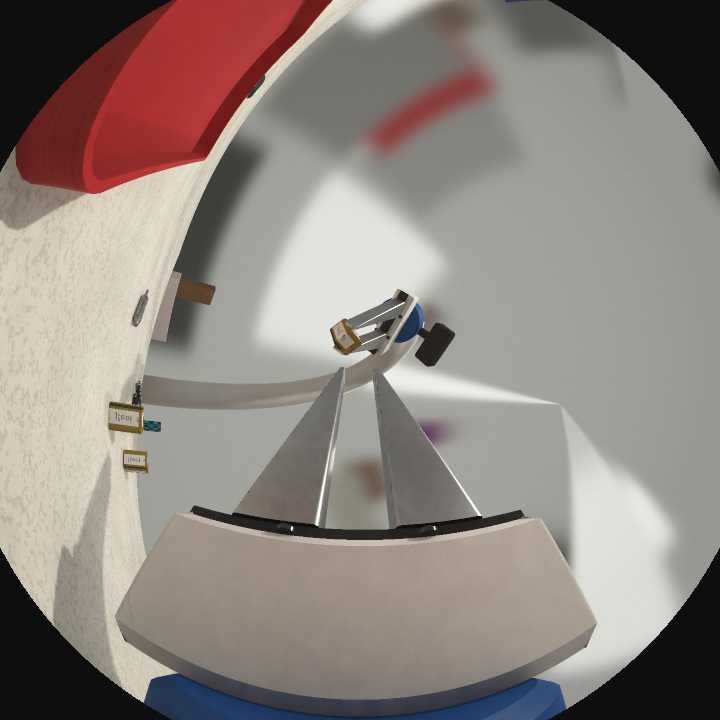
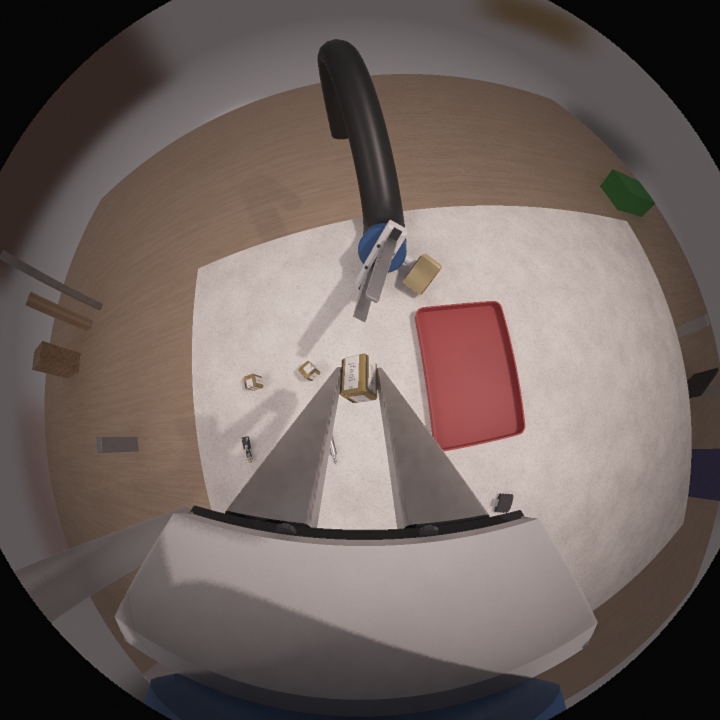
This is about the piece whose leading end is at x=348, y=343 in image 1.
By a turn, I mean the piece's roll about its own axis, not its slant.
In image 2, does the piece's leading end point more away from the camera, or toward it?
Away
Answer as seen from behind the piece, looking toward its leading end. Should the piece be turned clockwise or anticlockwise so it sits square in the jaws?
Clockwise
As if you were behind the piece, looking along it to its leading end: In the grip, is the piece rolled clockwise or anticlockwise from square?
Anticlockwise
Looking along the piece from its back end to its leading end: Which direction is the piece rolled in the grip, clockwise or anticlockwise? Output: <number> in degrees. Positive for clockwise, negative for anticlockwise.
-28.8
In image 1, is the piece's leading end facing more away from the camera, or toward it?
Toward
